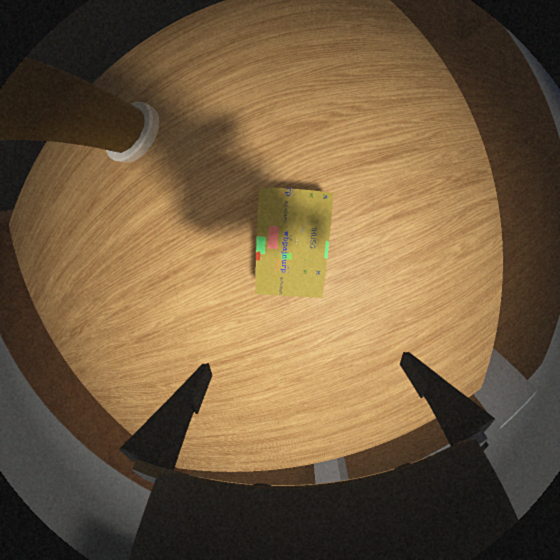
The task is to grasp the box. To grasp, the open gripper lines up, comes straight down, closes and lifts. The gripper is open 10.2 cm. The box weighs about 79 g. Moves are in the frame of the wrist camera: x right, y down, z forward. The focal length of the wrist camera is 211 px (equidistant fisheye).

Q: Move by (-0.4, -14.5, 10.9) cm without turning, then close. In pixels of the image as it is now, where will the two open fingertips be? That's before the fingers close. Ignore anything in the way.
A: (242, 187) and (337, 184)

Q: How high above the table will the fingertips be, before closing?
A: 1.9 cm

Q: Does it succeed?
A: No

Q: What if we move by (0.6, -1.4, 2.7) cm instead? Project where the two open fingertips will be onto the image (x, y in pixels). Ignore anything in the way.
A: (231, 331) and (389, 322)

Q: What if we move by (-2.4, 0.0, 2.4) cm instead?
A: (188, 351) and (347, 349)

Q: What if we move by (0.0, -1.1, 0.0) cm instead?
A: (209, 350) and (403, 339)

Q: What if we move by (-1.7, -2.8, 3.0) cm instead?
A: (198, 308) and (357, 303)

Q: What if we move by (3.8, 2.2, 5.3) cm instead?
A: (282, 369) and (402, 356)

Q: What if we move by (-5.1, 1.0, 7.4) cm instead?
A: (184, 341) and (297, 342)

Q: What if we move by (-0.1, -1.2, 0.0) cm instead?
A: (207, 347) and (401, 337)

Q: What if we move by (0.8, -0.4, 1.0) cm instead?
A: (228, 356) and (403, 344)
